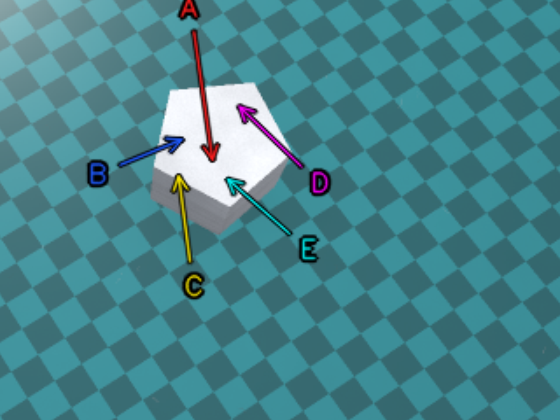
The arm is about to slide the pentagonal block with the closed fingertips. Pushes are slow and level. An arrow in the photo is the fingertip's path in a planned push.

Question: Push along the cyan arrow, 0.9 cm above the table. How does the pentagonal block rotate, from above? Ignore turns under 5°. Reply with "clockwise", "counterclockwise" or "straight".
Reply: straight
